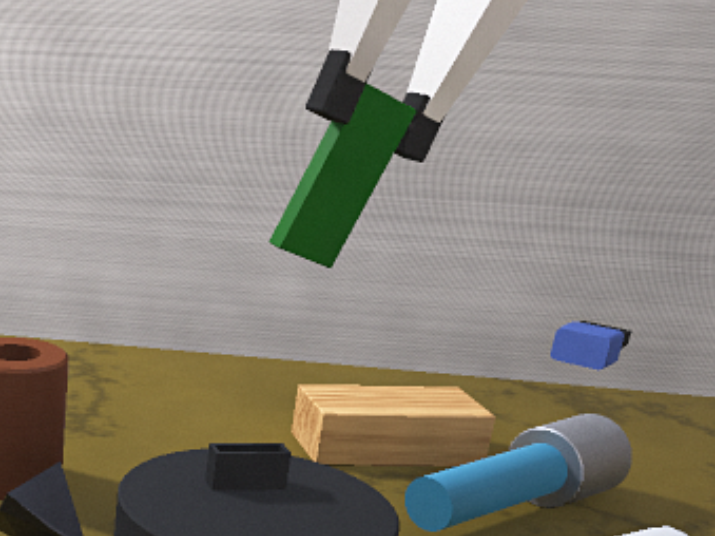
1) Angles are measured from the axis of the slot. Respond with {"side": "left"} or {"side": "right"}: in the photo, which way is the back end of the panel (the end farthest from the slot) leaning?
{"side": "right"}
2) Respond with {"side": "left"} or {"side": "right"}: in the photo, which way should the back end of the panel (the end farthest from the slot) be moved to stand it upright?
{"side": "left"}
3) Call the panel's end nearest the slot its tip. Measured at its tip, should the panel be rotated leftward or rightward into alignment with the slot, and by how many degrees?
Rightward, 20°
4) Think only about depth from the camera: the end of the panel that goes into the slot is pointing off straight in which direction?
Toward the camera
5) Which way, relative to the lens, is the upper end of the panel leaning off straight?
Away from the lens
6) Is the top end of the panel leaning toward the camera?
No
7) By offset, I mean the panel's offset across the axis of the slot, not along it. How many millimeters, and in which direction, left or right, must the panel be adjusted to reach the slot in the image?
6.5 mm, left
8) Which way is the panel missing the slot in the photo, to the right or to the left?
It's missing it to the right.
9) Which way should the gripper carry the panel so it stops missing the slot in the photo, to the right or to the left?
It should carry it to the left.
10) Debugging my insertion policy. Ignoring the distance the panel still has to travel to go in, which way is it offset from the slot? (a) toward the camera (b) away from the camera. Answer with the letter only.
a
